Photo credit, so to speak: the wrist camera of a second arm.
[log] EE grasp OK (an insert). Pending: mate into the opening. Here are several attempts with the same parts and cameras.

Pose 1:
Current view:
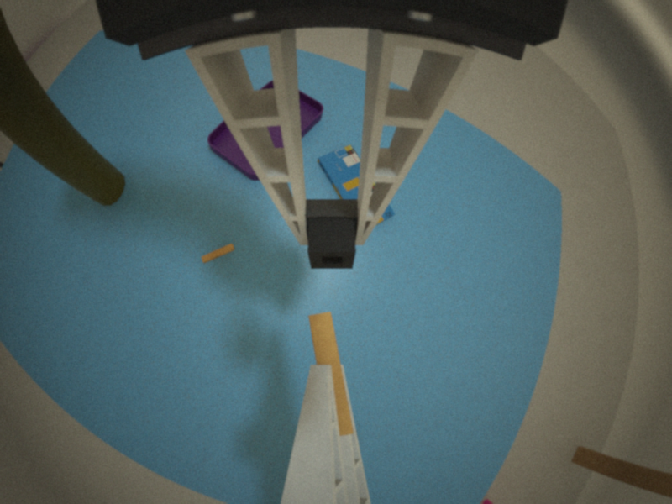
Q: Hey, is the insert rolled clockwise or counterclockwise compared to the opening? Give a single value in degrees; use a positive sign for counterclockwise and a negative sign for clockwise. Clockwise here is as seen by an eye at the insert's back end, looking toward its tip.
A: +2
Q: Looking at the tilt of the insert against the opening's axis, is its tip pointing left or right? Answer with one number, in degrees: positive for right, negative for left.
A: -10
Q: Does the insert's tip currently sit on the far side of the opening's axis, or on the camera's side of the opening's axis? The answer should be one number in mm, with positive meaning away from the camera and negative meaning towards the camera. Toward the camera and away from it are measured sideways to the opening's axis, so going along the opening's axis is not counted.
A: -0.3
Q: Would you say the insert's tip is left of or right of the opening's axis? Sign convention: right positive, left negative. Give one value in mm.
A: -4.4
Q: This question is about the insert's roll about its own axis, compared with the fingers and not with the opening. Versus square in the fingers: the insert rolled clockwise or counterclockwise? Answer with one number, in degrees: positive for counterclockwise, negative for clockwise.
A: -18
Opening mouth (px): (331, 261)
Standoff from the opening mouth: 22.7 mm

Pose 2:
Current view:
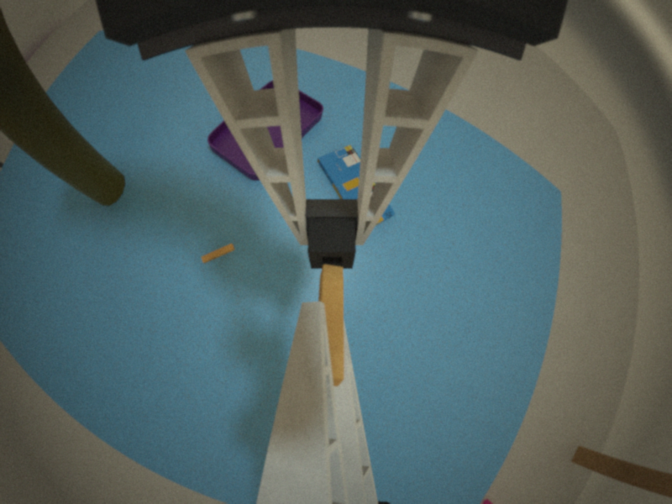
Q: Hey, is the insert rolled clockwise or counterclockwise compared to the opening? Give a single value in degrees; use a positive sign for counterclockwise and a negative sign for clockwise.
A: -11
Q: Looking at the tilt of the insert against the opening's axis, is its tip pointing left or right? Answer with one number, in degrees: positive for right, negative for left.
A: +1
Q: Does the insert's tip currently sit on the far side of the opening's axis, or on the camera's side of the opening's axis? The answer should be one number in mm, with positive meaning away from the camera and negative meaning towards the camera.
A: +2.4
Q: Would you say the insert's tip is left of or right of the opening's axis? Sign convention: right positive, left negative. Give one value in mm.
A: -0.2
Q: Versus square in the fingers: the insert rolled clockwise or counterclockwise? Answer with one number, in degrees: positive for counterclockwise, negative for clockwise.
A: -31
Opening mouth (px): (331, 261)
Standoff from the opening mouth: 4.2 mm

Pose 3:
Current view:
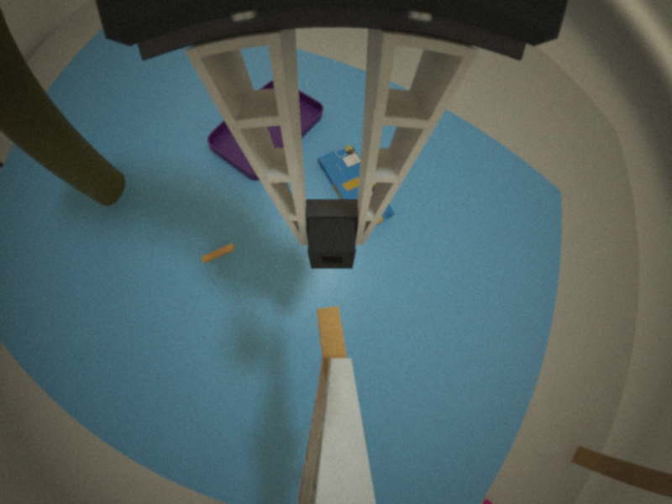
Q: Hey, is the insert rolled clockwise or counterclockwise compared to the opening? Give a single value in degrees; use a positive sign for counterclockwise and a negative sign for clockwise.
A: +1
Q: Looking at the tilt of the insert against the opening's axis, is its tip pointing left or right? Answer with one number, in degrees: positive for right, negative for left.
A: -7
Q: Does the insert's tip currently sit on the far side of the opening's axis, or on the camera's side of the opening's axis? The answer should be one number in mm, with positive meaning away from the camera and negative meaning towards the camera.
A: +1.2
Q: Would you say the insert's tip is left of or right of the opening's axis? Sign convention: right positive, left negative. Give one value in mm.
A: -1.4
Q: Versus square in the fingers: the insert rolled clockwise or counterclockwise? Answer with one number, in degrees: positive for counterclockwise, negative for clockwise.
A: +10
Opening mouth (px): (331, 261)
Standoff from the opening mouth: 21.3 mm

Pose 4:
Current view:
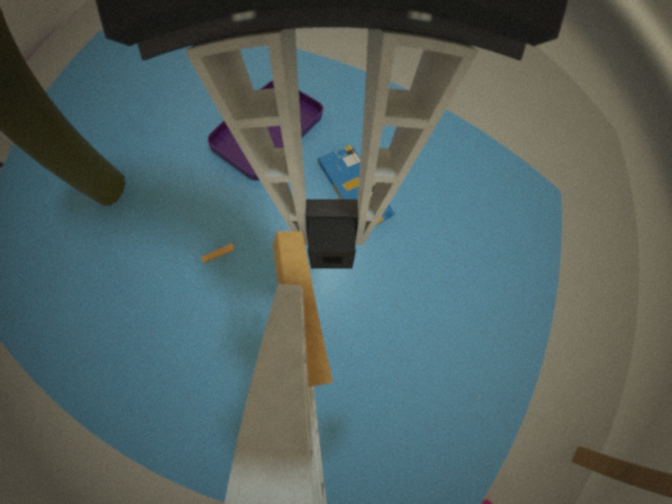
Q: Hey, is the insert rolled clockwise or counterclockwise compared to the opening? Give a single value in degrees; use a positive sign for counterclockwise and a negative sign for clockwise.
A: -22
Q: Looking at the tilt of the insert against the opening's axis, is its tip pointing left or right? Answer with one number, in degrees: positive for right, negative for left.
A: -12
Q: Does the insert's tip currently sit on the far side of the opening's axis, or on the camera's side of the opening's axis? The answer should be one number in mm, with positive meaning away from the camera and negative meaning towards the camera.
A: -24.0
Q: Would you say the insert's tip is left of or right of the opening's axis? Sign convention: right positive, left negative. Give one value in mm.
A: -16.6
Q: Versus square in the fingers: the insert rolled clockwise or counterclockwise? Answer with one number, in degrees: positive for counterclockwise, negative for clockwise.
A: -22
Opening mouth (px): (331, 261)
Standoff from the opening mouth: 2.2 mm

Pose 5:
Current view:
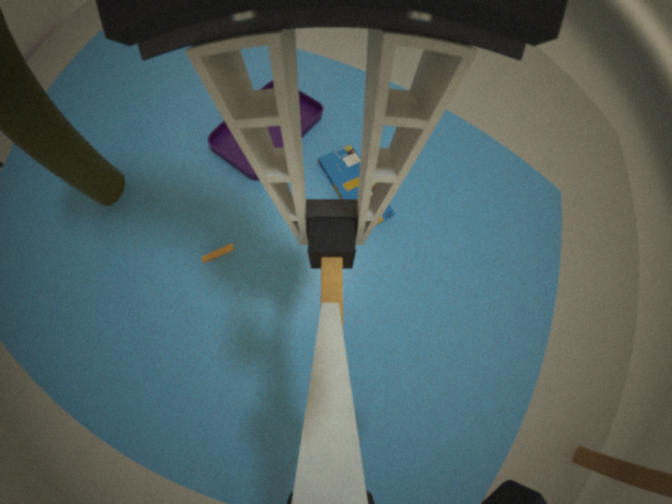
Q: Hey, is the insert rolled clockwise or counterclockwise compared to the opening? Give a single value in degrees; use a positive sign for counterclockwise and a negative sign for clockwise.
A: 0
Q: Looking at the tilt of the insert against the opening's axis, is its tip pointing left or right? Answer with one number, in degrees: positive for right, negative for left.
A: 0
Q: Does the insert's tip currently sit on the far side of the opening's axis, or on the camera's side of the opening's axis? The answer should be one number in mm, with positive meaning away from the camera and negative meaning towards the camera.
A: 0.0
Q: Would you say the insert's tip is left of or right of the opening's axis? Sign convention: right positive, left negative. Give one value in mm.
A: 0.0
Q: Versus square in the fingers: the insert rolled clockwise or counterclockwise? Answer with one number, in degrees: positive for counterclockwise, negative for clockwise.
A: 0
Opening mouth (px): (331, 261)
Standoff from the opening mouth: 0.1 mm

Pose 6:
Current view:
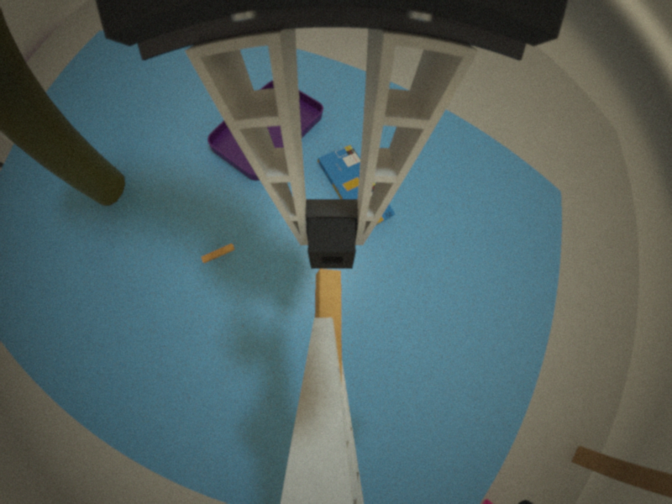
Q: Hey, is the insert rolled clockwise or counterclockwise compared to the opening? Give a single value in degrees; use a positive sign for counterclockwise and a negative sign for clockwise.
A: -15
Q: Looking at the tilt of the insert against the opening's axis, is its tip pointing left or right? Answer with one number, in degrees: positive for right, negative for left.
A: 0
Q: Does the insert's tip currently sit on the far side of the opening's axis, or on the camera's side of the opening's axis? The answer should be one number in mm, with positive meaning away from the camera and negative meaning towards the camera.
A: -4.3
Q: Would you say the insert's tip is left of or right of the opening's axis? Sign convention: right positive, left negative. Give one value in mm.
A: -1.5
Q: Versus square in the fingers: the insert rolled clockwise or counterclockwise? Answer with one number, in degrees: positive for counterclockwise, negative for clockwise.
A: -22
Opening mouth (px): (331, 261)
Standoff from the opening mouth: 6.6 mm

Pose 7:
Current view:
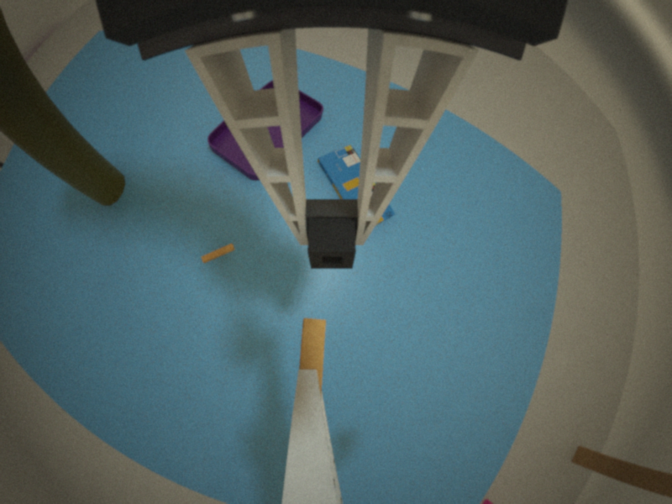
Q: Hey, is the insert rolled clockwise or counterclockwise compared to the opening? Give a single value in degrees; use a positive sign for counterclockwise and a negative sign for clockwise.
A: -9
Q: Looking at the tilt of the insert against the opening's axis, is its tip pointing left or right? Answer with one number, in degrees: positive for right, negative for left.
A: +3
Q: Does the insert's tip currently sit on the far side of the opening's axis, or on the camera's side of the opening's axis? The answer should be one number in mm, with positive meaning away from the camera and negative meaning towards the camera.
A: +1.3
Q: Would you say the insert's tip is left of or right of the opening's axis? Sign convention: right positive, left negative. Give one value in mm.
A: -6.8
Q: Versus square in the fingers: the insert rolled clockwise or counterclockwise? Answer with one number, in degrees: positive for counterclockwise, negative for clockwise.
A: -9
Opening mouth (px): (331, 261)
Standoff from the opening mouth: 24.5 mm

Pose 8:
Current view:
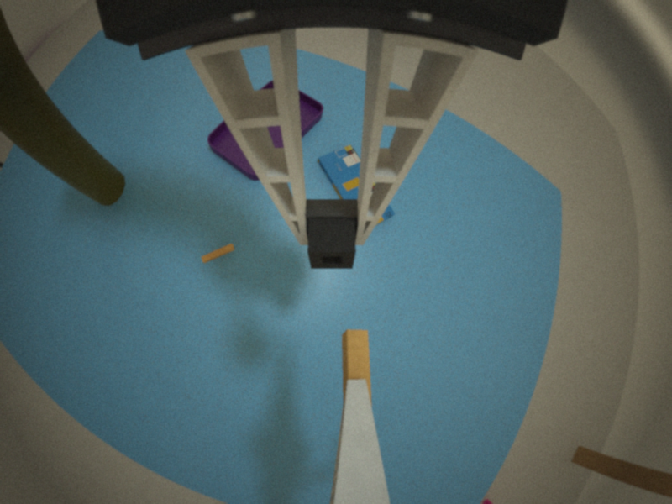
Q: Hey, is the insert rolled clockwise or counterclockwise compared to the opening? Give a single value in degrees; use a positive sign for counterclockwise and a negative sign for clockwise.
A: -11
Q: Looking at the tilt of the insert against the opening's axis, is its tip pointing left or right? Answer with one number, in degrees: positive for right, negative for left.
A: -1
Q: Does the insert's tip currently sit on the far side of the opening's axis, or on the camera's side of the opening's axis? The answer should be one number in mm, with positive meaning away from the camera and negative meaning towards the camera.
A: +2.1
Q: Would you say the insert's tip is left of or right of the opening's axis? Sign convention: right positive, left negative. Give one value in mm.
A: +8.7
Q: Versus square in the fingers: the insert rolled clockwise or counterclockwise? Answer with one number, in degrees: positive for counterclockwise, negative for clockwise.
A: -11
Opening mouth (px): (331, 261)
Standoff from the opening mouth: 29.4 mm
